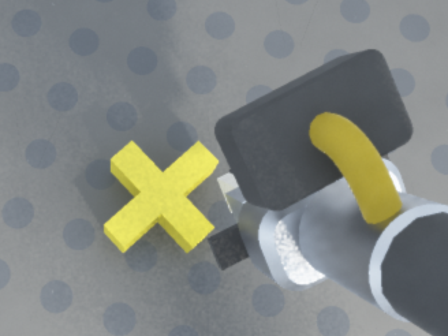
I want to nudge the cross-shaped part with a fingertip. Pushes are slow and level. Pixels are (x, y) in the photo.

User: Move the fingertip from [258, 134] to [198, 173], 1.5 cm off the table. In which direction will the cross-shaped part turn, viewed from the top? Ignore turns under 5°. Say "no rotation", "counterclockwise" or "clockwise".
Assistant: no rotation
